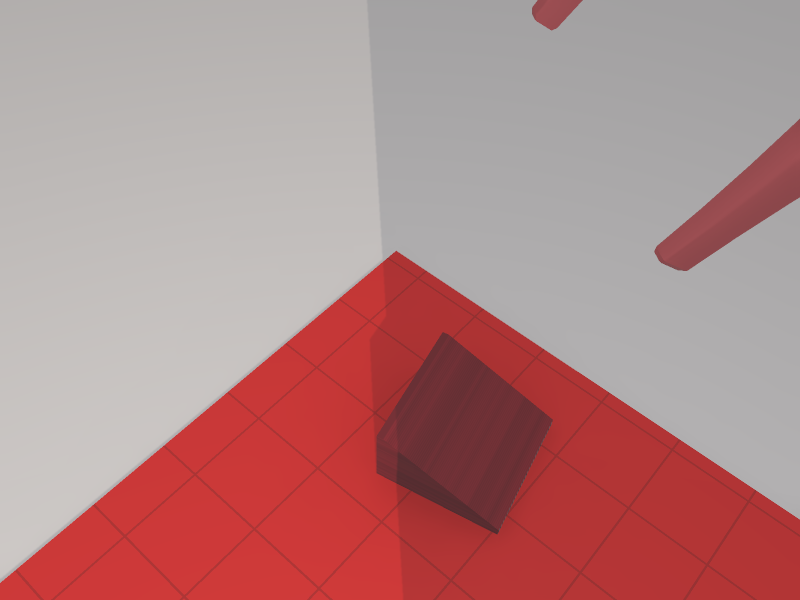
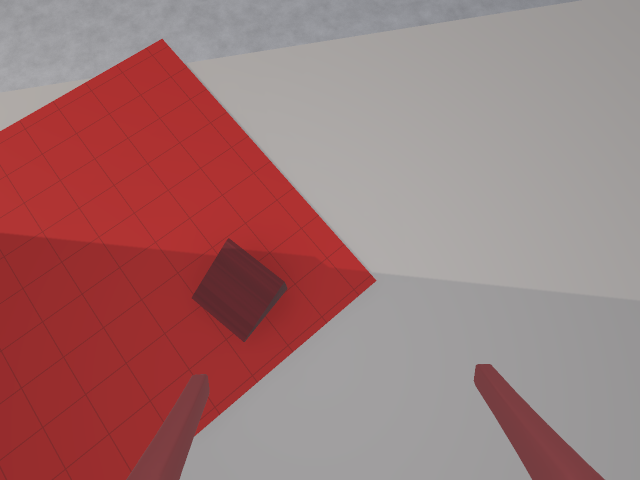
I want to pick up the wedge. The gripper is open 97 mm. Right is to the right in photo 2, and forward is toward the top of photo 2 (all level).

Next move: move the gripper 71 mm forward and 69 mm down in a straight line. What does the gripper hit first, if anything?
The wedge
